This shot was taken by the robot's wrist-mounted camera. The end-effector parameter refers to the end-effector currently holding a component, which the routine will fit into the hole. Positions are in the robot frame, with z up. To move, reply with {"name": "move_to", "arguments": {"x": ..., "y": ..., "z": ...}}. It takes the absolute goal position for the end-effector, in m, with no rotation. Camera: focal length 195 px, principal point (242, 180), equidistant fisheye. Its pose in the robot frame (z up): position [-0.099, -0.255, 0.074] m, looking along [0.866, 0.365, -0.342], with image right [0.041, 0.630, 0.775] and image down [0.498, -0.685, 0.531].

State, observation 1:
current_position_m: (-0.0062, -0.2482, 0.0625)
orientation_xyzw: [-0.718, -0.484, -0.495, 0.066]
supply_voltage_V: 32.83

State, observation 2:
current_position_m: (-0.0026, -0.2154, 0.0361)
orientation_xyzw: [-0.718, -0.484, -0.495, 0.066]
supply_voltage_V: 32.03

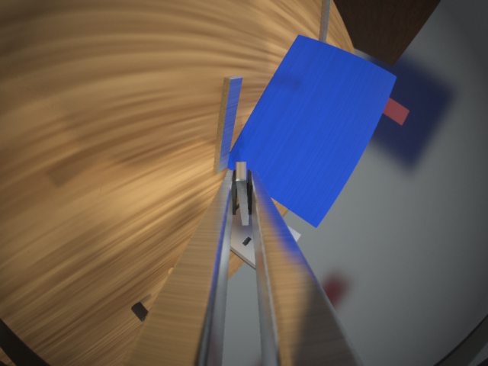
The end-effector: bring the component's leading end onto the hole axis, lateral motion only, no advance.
{"name": "move_to", "arguments": {"x": -0.0026, "y": -0.2151, "z": 0.0379}}

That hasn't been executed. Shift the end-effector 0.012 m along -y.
{"name": "move_to", "arguments": {"x": -0.0026, "y": -0.2274, "z": 0.0361}}
